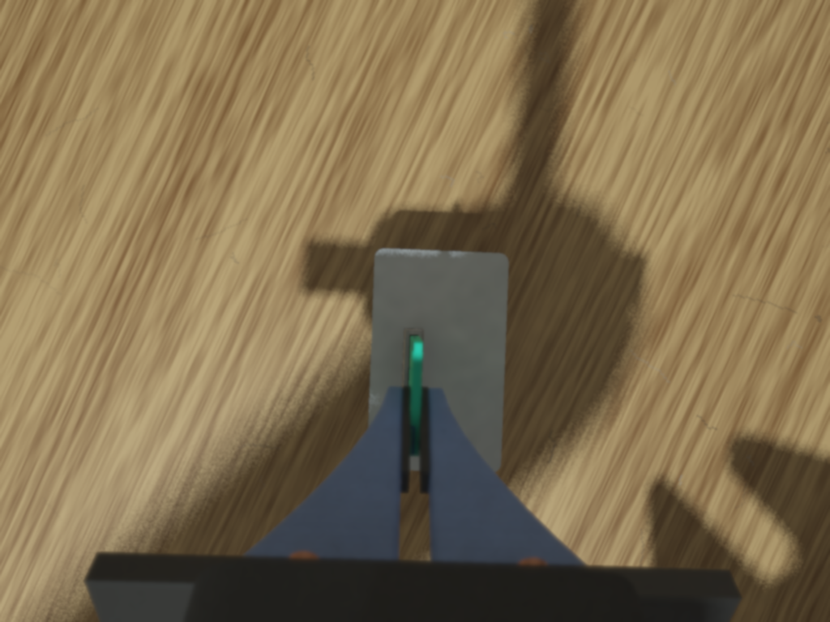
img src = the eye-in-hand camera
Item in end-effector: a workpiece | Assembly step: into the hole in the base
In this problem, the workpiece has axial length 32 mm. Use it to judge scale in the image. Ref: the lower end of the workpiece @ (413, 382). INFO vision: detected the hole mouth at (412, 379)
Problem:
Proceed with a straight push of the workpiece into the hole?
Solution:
Yes. It's lined up and straight, so slide it straight in.

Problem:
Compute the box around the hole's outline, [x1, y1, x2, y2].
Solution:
[406, 334, 418, 424]

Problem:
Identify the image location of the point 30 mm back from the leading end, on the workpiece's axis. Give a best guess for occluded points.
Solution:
(415, 398)

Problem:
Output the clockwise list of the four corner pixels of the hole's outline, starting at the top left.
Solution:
(409, 334), (418, 334), (415, 424), (406, 424)

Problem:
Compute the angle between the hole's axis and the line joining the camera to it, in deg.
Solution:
6.3°

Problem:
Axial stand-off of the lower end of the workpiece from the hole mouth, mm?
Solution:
Unclear from nearly end-on: about 5 to 24 mm. A side view would settle it.

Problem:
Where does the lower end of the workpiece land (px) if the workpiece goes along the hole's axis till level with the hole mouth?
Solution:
(412, 379)

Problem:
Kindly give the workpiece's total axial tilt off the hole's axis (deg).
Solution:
0.1°
